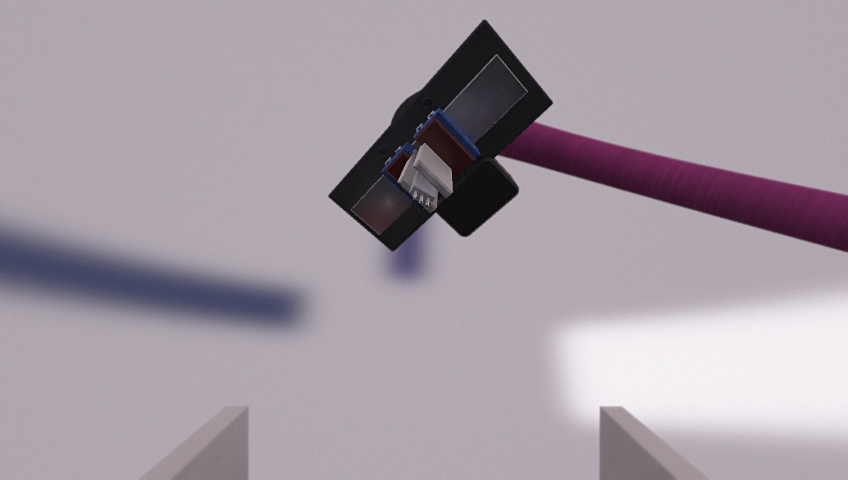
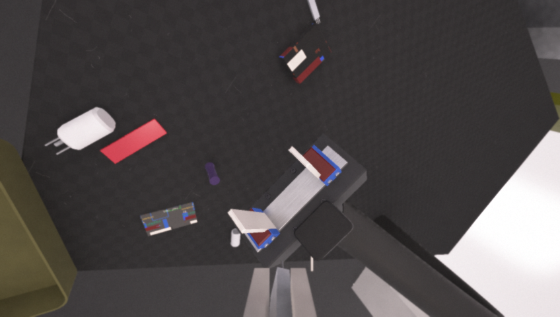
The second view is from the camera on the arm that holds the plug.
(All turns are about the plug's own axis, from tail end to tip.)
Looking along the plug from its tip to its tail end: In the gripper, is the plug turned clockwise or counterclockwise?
Counterclockwise
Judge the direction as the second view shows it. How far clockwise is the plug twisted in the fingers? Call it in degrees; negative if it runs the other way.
+13
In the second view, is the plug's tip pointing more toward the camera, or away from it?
Away
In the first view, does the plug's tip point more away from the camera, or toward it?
Toward
